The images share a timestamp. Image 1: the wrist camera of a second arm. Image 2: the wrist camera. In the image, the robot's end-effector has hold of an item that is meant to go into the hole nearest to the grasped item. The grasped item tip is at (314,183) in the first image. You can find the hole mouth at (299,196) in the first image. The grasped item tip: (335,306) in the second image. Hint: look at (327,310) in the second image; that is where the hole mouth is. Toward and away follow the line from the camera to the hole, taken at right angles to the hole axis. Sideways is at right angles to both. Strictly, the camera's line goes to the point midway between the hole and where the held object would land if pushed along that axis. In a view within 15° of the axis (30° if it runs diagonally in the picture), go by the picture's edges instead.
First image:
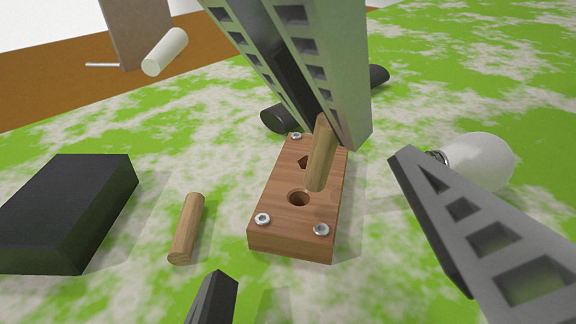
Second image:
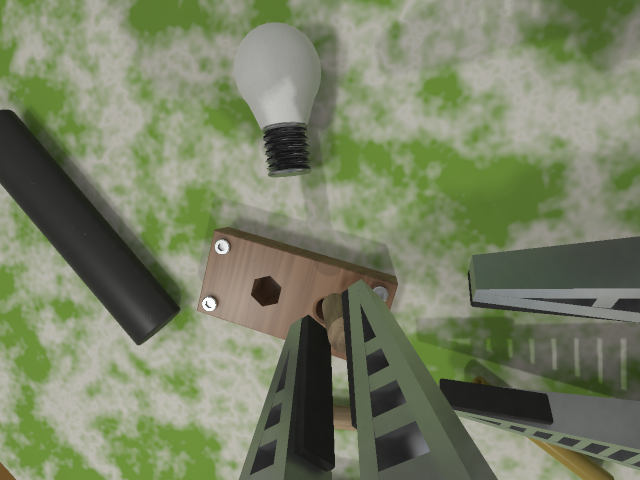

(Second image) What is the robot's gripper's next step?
Swing the item's tail end 8 deg left and 10 deg away from the camera, pivoting on its tip. Move the item 2.1 mm left and 7.0 mm away from the camera. Then slide it straight in.
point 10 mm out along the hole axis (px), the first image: (299,180)
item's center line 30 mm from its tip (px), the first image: (327,130)
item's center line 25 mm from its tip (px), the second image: (342,324)
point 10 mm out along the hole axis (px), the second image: (323,319)
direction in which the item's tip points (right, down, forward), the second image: [-0.04, -0.01, 1.00]
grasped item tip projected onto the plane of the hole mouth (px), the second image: (338,296)
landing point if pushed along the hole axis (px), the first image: (313,203)
